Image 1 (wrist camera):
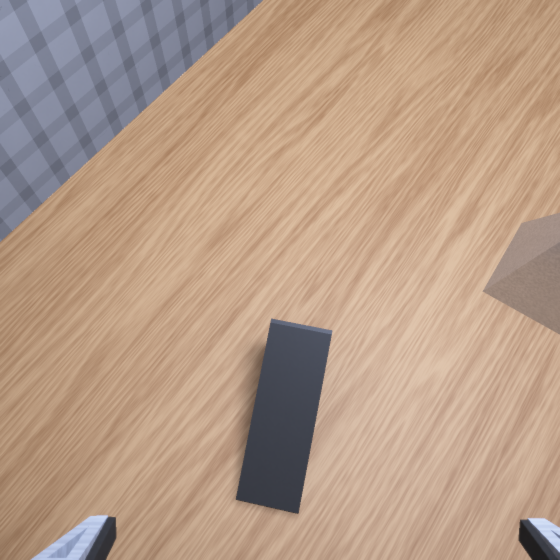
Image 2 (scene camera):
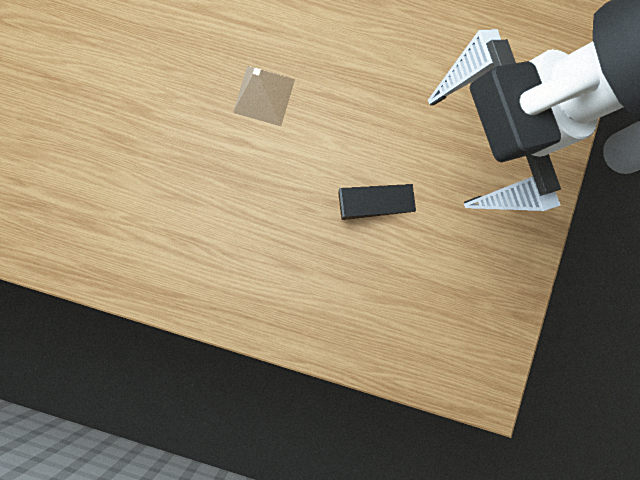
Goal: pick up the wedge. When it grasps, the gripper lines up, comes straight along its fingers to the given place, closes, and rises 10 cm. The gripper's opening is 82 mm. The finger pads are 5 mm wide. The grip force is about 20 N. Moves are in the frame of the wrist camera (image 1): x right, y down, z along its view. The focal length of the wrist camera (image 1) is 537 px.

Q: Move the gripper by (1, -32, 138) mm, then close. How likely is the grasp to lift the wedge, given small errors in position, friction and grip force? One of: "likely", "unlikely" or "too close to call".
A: too close to call

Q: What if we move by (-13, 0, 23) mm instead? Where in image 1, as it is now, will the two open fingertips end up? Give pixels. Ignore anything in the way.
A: (93, 483) and (425, 485)

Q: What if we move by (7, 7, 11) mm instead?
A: (164, 532) and (528, 534)

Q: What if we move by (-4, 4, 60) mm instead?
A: (162, 451) and (421, 452)
